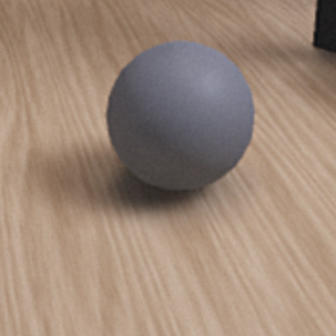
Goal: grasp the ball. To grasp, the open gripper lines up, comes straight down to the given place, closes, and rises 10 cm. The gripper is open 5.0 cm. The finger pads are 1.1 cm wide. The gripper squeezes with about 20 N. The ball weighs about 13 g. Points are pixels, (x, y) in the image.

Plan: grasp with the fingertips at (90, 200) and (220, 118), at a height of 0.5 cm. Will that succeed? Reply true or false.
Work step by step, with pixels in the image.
Way in: clear.
The fingers overlap it by 2.9 cm from their tips.
Width at the pads: 3.4 cm
Once gripped, the pads press on it head-on.
Weight: about 13 g
Center of mass: (180, 116), 0.5 cm horizontally from the middle of where it's gripped
The pads can hold that.
Answer: true
